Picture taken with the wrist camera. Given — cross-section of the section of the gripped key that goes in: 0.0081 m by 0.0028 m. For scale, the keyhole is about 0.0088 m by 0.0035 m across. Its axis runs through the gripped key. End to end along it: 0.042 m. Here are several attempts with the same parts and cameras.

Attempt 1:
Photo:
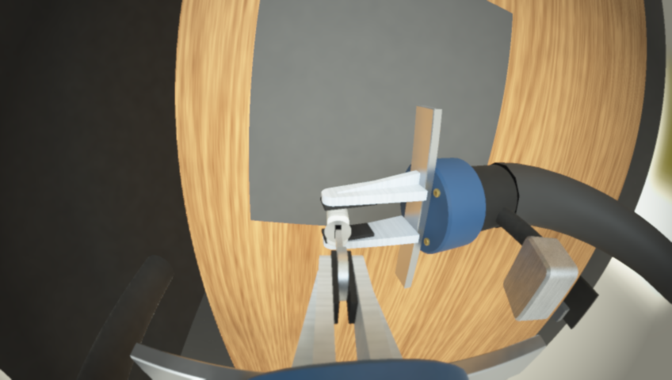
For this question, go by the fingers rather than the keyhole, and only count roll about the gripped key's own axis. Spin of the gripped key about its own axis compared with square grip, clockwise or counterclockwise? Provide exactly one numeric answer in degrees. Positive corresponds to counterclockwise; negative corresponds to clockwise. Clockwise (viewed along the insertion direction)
0
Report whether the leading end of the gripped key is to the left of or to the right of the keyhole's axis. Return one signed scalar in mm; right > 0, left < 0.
0.0
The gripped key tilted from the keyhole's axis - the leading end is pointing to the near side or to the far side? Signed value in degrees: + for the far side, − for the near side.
0

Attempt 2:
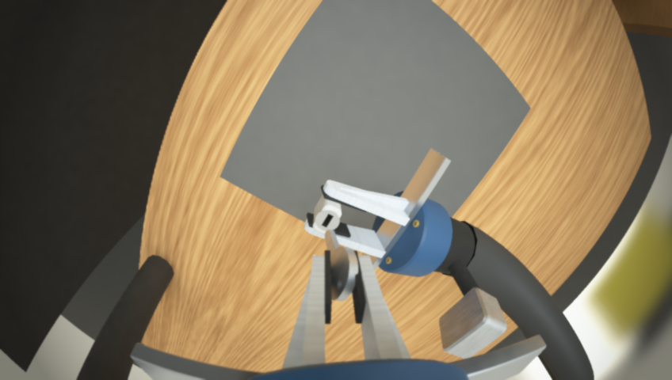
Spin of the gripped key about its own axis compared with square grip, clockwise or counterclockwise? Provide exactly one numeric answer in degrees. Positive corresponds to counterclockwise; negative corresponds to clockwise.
-21
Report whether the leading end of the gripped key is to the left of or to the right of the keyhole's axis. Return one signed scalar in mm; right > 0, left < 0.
0.1
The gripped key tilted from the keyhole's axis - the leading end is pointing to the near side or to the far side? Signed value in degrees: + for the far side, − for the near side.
-1

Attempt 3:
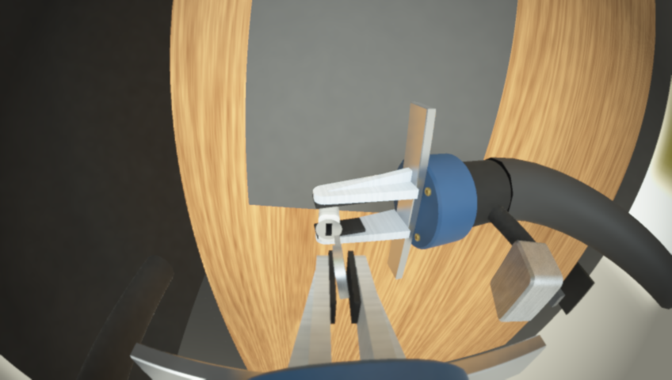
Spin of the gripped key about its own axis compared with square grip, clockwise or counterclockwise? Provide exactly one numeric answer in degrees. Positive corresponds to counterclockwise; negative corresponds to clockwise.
10
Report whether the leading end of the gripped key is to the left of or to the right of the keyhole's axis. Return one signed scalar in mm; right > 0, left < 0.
4.5
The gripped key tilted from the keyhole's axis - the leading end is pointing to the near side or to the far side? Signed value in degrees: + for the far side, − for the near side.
15

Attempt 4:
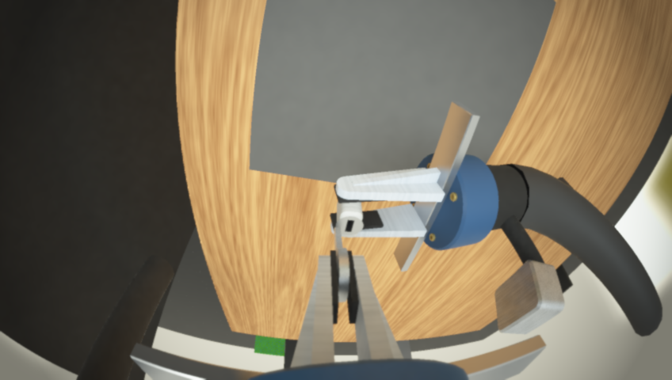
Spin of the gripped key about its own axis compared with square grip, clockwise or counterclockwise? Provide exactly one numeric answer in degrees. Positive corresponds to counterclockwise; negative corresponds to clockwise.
-2
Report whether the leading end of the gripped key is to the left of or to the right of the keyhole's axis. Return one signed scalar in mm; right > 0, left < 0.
-6.6
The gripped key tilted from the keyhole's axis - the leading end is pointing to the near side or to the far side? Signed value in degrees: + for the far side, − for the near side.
9

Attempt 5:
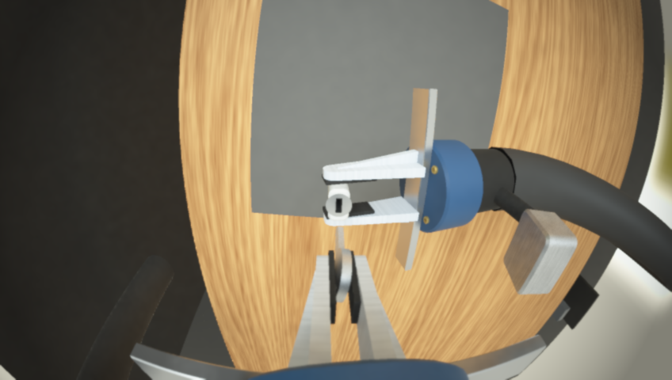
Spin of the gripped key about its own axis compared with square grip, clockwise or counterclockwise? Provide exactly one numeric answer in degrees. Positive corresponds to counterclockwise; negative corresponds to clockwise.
-10
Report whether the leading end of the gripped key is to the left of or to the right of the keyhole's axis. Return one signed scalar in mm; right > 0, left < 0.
-1.2
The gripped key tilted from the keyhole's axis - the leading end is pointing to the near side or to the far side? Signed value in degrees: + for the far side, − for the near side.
-7

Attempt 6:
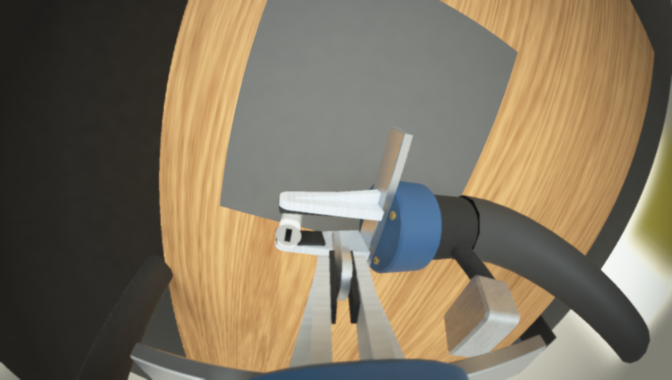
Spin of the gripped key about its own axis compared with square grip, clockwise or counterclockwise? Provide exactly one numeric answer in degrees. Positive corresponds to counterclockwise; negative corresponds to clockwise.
-7
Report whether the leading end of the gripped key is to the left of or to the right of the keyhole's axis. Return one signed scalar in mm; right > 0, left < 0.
24.3
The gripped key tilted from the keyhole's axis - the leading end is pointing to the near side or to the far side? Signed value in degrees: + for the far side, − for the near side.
3

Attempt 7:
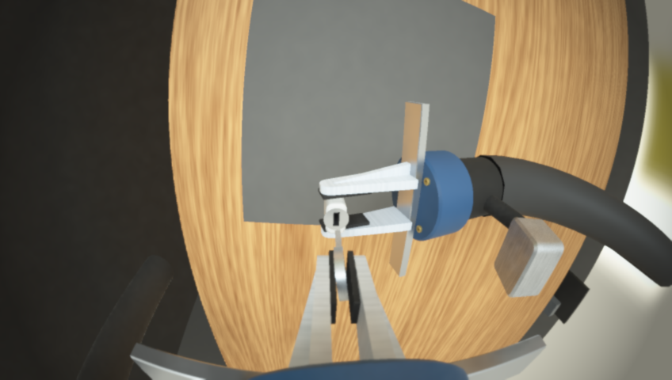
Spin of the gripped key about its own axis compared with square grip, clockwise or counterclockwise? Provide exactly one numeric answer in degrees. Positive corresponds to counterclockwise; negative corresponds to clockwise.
9
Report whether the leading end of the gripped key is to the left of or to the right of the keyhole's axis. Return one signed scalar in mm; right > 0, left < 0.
-0.5
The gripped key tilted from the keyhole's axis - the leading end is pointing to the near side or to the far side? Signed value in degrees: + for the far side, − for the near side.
-1

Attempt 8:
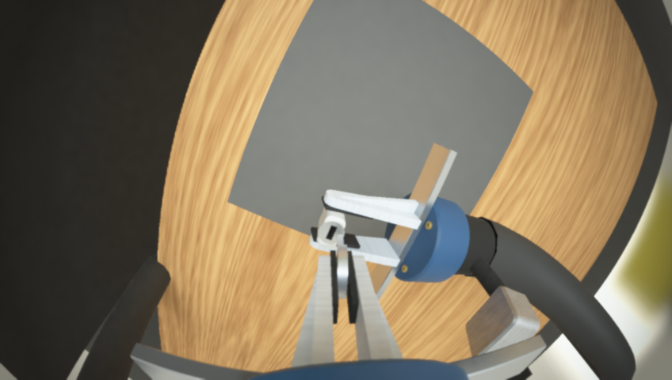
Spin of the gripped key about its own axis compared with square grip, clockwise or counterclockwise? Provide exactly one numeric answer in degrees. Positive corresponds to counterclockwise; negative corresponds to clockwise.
0
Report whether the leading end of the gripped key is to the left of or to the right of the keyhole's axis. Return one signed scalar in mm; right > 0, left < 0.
4.3
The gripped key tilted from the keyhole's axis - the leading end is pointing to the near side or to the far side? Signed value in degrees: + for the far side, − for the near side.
5
